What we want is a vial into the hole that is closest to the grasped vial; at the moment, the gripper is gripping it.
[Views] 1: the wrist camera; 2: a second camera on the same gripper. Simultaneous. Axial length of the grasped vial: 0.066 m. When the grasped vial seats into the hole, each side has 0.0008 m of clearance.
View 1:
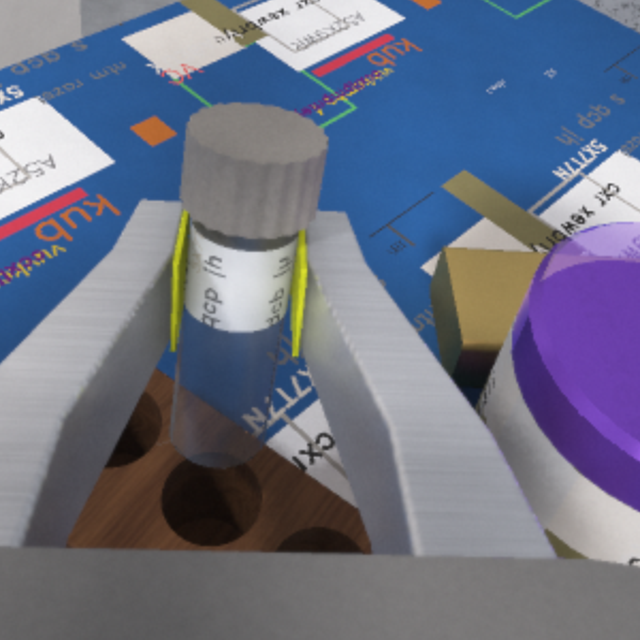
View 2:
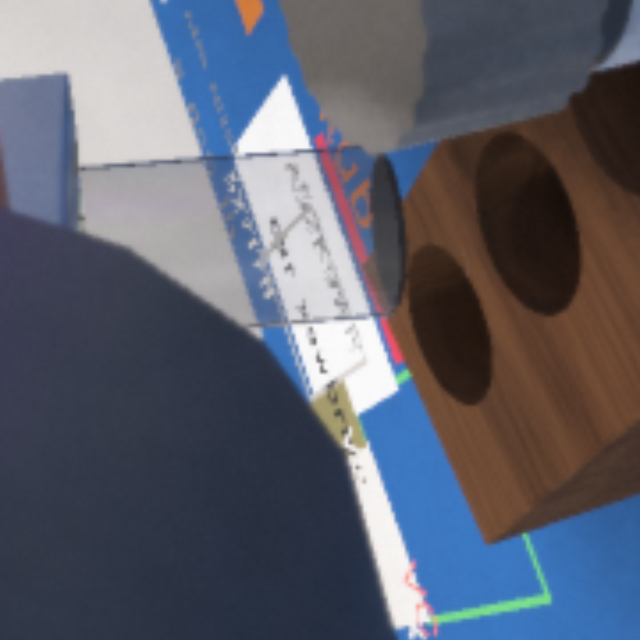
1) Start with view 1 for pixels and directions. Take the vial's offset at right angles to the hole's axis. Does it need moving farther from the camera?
No.

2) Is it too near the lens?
No

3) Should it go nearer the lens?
Yes

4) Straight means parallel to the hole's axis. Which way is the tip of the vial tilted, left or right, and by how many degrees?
Left, 2 degrees

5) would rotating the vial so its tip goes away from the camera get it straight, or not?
yes

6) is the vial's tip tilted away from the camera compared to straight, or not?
no

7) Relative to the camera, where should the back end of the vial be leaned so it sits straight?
Toward the camera
